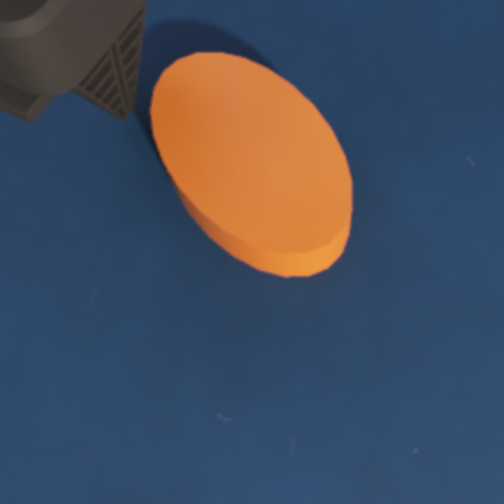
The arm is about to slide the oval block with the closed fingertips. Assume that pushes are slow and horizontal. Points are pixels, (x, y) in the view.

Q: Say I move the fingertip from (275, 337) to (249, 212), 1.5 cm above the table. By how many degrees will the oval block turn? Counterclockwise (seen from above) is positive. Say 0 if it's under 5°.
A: 0
